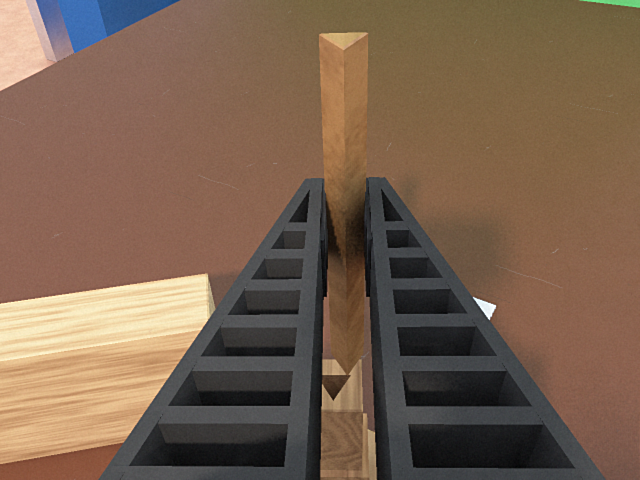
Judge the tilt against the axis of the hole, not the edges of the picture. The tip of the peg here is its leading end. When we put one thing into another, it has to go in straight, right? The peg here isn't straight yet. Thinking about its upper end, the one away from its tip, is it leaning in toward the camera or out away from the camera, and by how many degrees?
Out away from the camera, 2 degrees.

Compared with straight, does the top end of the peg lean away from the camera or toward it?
away

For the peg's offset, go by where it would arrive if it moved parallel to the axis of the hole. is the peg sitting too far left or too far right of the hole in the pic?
too far right

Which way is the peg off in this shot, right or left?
It's off to the right.

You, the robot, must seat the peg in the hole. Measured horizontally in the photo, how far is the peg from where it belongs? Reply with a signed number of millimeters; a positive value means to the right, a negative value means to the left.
+3.6 mm

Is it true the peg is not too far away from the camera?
Yes

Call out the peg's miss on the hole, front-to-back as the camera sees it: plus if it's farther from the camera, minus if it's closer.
-1.4 mm

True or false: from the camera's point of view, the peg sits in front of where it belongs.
True
